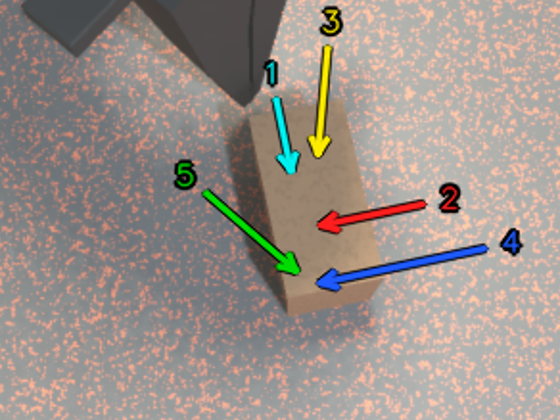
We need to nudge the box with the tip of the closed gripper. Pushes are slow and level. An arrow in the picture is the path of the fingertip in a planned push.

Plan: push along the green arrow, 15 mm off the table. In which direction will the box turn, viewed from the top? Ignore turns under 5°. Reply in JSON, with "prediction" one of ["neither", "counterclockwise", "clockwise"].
{"prediction": "counterclockwise"}
